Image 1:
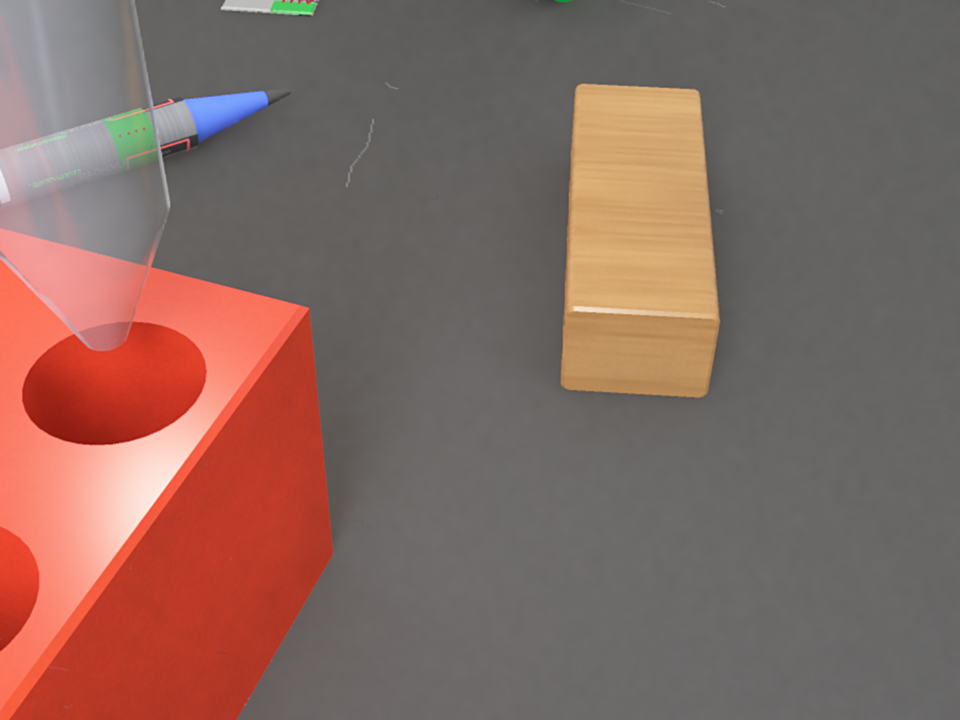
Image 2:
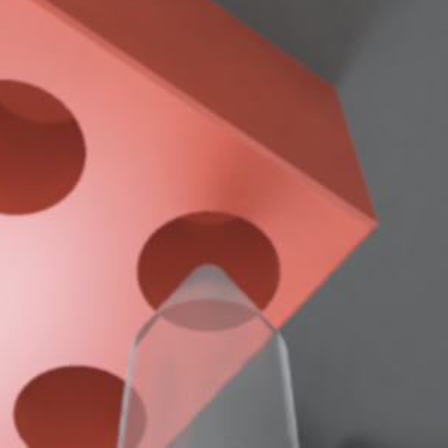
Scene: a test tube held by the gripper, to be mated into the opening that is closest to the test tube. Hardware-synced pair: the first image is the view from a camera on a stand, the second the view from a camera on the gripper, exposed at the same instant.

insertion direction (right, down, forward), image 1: [-0.01, 0.74, 0.67]
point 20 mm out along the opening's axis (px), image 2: [208, 339]
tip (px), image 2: [208, 279]
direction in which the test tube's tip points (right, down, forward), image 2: [0.00, -0.39, 0.92]
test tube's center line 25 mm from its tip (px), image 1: [75, 205]
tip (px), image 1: [105, 336]
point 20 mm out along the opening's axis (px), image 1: [91, 281]
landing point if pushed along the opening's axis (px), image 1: [113, 367]
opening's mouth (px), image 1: [115, 380]
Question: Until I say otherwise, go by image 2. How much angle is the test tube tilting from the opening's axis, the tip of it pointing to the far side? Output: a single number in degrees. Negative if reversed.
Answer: 0.0
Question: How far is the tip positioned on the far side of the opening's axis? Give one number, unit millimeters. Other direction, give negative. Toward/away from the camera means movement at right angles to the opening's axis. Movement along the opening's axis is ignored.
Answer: -3.1
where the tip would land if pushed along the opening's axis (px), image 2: [208, 259]
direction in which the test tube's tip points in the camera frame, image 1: [-0.01, 0.74, 0.67]
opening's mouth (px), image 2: [208, 273]
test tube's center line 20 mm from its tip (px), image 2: [208, 349]
